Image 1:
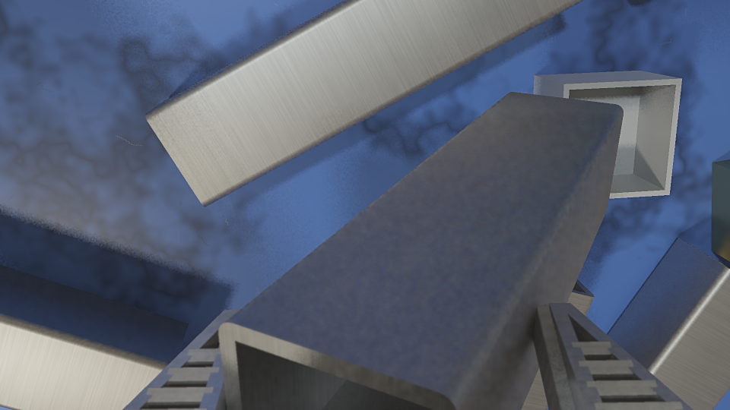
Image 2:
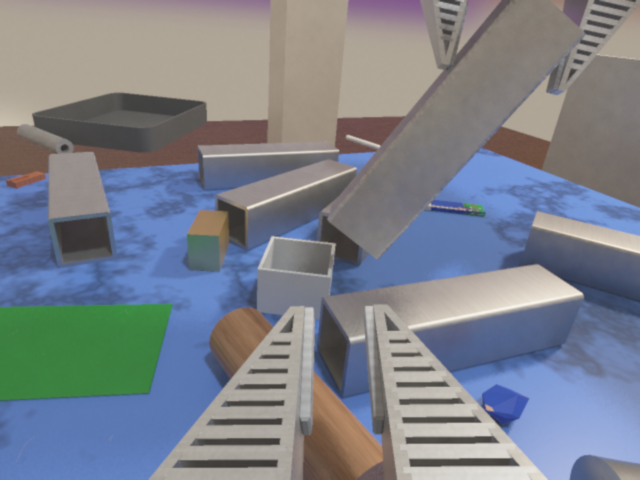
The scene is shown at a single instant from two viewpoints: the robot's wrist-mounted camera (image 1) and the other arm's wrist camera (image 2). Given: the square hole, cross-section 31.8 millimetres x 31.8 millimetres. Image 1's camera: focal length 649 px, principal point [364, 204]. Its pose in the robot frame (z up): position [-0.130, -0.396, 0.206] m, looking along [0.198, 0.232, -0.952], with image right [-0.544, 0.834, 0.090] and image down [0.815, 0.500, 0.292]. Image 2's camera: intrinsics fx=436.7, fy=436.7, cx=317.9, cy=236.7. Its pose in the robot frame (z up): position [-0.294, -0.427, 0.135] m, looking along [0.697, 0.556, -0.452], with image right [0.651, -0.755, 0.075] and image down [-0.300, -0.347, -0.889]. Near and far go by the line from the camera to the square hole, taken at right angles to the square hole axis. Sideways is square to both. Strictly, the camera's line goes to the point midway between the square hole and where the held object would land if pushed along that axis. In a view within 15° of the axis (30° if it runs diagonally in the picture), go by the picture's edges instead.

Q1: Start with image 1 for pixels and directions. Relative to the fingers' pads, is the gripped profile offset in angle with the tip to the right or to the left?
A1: Right
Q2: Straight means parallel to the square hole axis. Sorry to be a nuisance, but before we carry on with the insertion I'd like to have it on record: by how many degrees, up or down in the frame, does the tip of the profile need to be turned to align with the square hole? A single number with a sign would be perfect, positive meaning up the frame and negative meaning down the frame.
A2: -20°
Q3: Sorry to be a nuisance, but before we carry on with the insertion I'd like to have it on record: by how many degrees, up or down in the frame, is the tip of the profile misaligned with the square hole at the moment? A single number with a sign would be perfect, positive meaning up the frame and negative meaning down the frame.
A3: +20°
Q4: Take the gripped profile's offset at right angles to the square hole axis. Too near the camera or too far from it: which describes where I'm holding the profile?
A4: Too near the camera.
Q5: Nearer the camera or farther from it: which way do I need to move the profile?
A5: Farther from it.
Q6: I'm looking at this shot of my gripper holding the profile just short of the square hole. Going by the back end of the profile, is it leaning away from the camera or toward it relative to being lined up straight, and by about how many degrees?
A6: Toward the camera, 28°
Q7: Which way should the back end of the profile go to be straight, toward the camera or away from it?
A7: Away from the camera, by 28°.
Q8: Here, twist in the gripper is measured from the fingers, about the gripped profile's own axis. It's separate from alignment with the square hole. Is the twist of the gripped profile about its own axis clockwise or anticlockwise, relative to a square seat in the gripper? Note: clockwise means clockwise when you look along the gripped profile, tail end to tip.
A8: Clockwise
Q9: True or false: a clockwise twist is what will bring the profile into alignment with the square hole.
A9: False
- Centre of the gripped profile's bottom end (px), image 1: [555, 153]
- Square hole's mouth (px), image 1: [618, 141]
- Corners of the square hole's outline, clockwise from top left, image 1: [569, 89], [676, 84], [664, 190], [563, 196]
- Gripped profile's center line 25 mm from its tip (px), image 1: [531, 186]
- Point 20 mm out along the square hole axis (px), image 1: [653, 156]
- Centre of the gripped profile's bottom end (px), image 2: [354, 230]
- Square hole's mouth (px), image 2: [299, 255]
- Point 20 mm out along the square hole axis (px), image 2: [301, 219]
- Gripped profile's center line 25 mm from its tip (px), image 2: [388, 191]
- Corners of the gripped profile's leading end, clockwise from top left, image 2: [332, 203], [377, 239], [378, 260], [327, 220]
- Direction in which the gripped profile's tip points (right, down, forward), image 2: [-0.61, 0.72, 0.32]
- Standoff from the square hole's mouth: 18.3 mm
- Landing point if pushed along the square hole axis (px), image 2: [350, 263]
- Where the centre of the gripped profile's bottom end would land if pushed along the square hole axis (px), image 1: [532, 139]
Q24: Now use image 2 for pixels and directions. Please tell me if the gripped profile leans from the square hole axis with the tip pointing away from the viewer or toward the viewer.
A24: Toward
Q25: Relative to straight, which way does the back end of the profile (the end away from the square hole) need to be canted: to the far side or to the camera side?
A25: Camera side
